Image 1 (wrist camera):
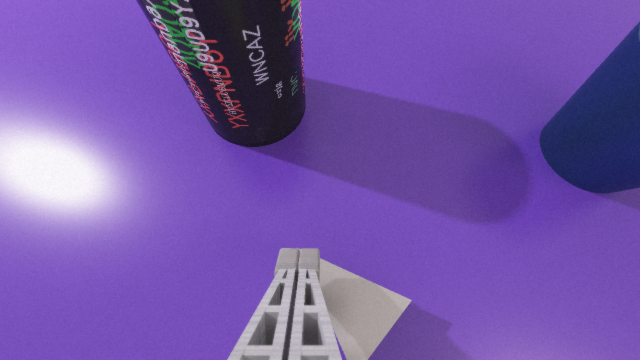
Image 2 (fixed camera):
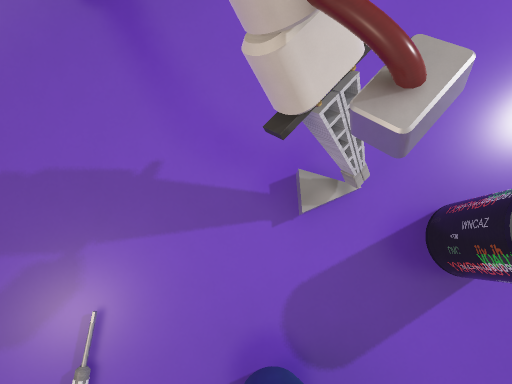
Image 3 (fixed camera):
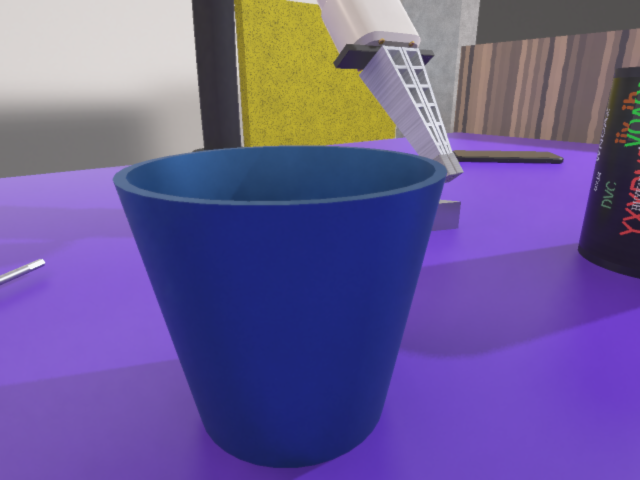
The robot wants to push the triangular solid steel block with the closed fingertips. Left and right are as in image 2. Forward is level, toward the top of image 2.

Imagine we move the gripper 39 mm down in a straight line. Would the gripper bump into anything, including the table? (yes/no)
yes
